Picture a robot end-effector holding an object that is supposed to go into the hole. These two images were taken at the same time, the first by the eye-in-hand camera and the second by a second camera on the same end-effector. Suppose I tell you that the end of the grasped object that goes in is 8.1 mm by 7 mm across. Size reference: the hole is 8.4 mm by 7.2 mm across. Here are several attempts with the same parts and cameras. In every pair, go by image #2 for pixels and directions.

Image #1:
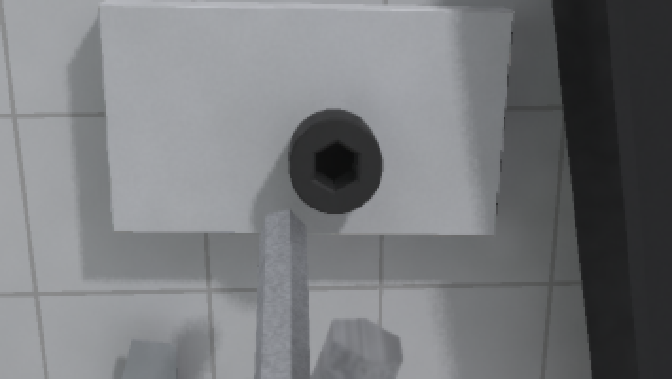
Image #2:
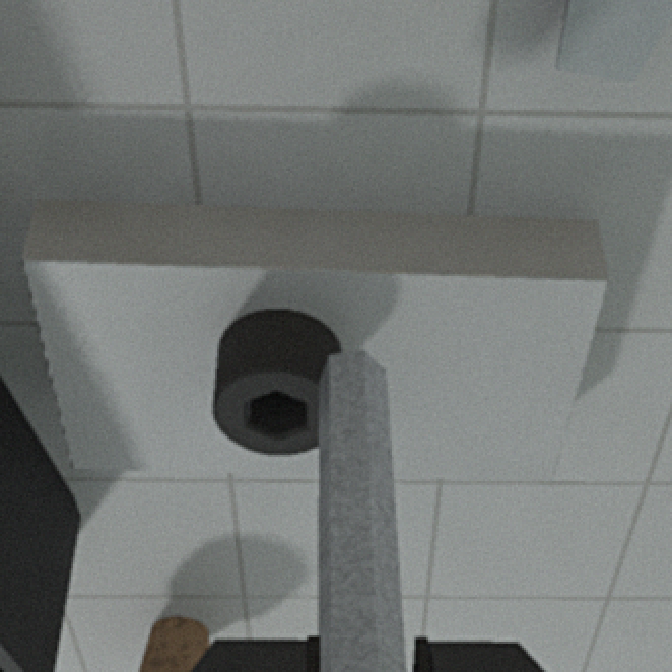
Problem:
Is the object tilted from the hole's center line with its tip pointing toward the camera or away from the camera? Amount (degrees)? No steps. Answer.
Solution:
away, 11°

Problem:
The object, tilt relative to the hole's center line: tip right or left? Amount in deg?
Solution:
0°

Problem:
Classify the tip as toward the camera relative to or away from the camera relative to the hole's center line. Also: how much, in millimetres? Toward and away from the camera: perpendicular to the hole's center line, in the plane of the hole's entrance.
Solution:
toward, 10.1 mm
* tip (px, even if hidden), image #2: [352, 374]
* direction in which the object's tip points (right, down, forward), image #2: [-0.03, -0.68, 0.73]

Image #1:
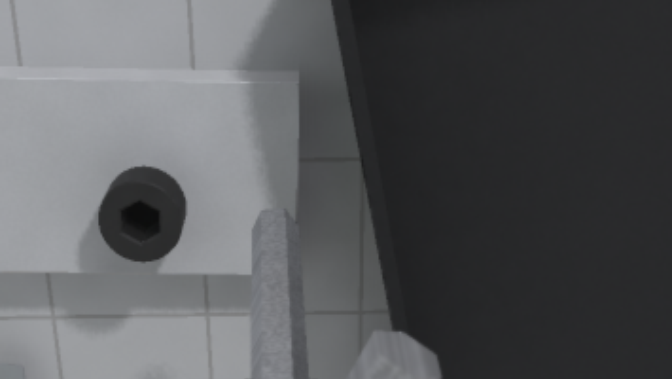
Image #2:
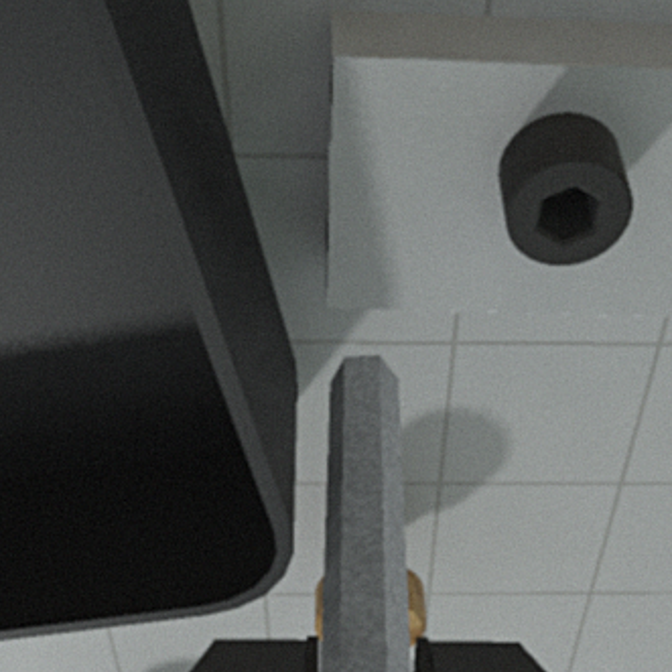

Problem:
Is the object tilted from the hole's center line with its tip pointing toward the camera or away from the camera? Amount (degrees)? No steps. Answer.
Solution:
away, 8°

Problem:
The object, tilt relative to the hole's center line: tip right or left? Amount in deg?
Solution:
0°

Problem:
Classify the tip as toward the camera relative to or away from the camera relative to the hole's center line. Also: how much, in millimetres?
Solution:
away, 1.4 mm
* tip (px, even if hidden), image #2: [364, 378]
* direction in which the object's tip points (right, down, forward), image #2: [-0.01, -0.67, 0.74]

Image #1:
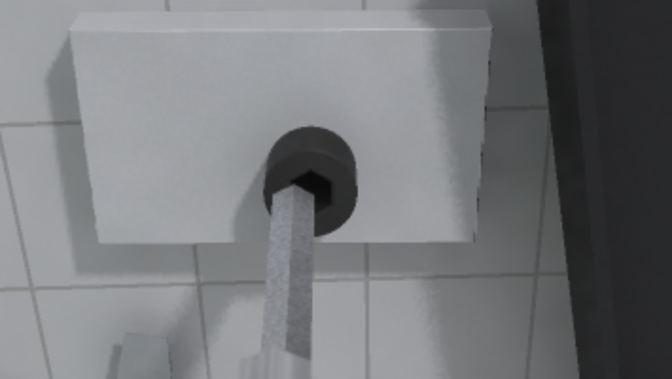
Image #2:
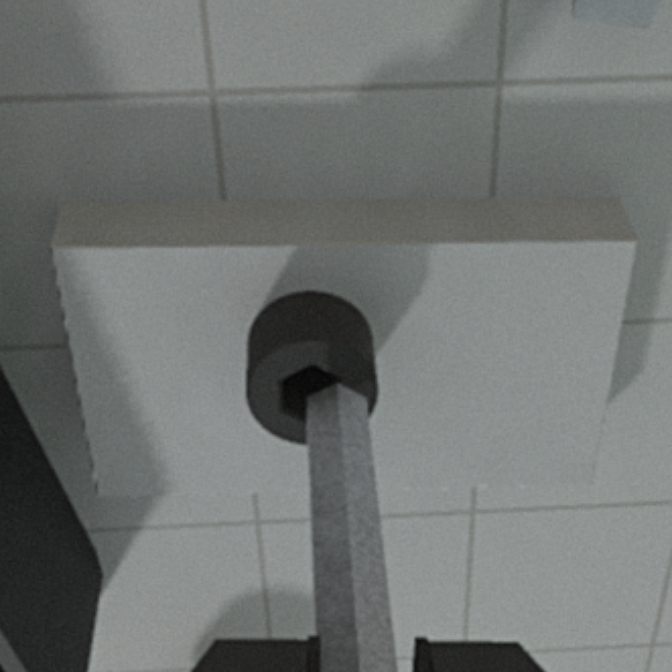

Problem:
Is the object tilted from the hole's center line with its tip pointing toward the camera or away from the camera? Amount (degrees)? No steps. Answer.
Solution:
away, 5°

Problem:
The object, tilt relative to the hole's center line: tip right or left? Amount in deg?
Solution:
0°

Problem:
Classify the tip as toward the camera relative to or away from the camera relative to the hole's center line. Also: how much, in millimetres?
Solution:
toward, 0.1 mm
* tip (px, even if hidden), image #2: [336, 410]
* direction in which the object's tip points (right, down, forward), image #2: [-0.07, -0.61, 0.79]

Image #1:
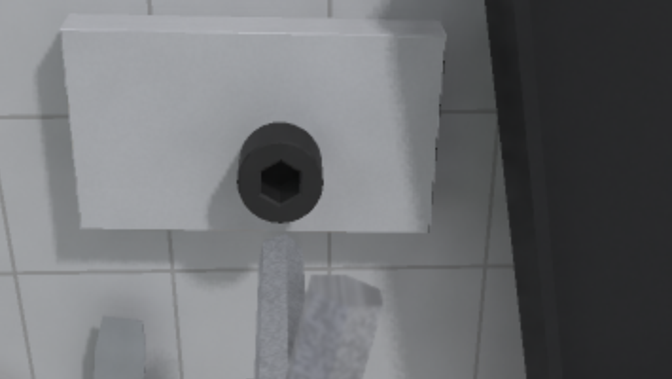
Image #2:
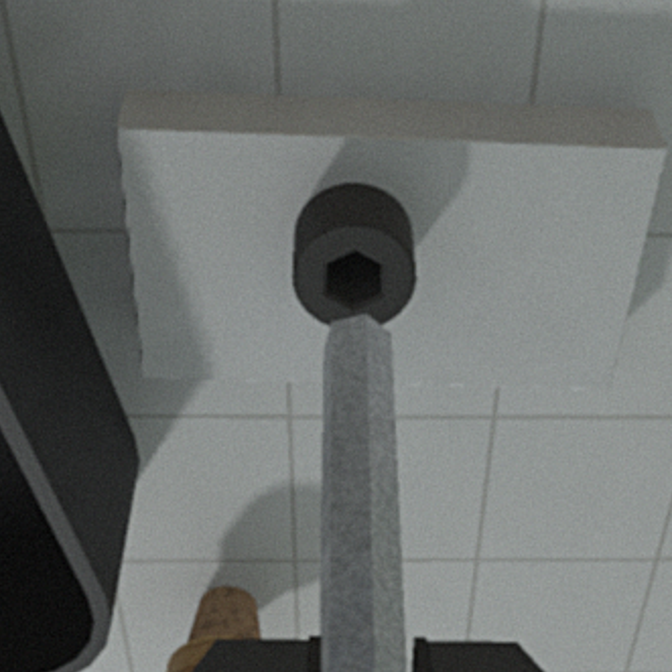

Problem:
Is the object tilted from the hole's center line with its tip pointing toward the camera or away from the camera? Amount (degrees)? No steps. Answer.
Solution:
toward, 4°

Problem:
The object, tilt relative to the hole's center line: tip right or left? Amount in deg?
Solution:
0°

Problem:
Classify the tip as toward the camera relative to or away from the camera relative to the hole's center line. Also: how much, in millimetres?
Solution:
toward, 5.0 mm
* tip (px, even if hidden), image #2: [357, 339]
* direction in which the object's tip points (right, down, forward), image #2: [-0.02, -0.75, 0.66]
